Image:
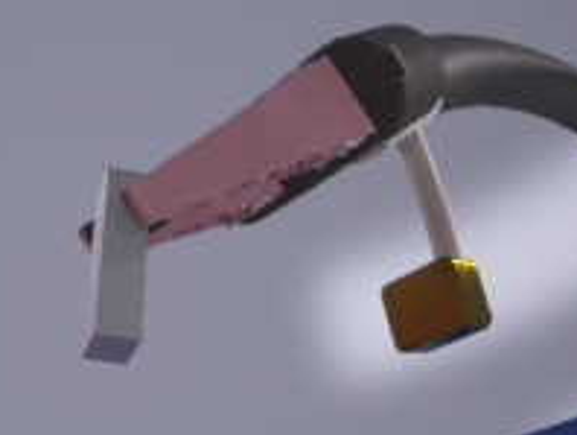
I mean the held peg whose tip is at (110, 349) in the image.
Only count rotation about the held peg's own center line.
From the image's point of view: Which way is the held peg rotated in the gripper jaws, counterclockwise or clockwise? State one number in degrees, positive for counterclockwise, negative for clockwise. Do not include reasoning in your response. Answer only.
19.0

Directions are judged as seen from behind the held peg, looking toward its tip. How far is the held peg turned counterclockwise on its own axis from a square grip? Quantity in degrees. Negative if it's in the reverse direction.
-19.0

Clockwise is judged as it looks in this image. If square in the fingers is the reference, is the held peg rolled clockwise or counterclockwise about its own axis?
counterclockwise

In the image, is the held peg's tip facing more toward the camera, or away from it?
toward
